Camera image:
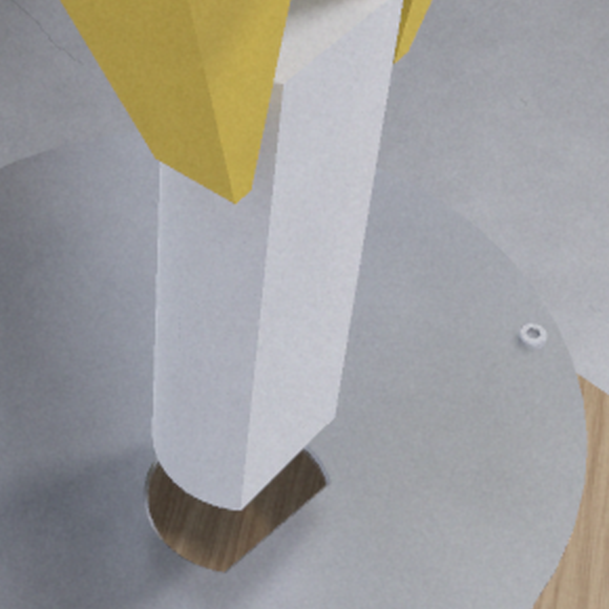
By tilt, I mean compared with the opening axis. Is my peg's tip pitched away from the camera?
No.
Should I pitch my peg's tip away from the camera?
Yes.
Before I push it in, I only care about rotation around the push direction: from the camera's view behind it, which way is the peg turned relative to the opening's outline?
Counterclockwise
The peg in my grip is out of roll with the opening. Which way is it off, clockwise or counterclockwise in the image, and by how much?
Counterclockwise, by 5.5°.
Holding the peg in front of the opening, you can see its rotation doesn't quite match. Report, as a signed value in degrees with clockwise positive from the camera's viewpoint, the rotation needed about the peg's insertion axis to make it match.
+5.5 degrees
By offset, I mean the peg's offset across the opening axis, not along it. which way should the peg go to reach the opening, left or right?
left
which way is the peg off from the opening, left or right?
right
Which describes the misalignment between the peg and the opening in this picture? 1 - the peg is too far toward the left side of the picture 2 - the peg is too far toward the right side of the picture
2
